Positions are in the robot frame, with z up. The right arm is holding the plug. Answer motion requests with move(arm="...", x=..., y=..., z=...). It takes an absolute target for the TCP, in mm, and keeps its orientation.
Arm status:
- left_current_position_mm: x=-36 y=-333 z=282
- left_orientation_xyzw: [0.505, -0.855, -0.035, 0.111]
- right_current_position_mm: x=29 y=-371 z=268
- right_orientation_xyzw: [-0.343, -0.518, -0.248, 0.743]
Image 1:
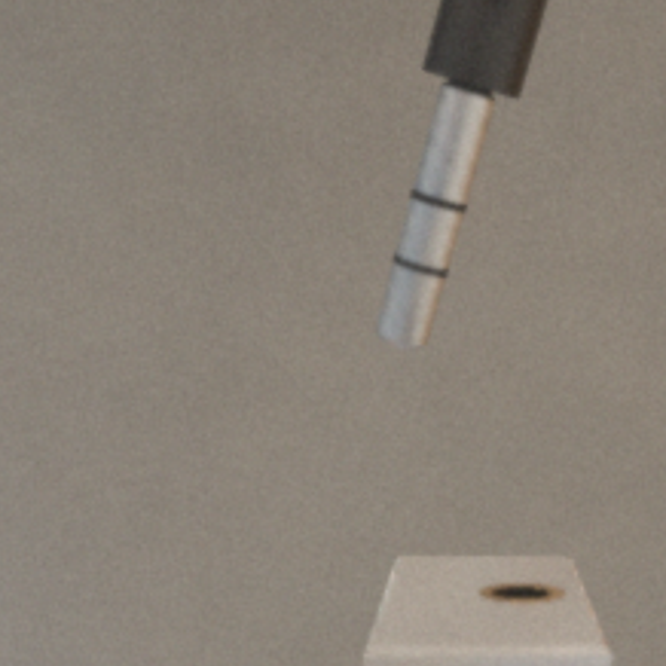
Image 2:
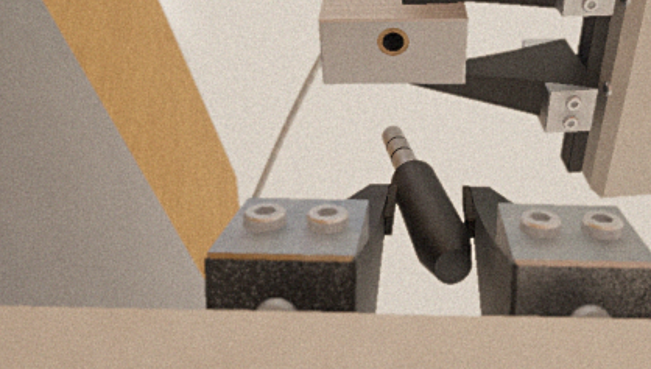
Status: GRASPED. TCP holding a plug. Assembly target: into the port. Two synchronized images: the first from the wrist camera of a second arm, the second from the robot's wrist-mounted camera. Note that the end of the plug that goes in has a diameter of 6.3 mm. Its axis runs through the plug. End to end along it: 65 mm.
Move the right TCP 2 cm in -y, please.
move(arm="right", x=29, y=-391, z=268)

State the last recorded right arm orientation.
[-0.343, -0.518, -0.248, 0.743]
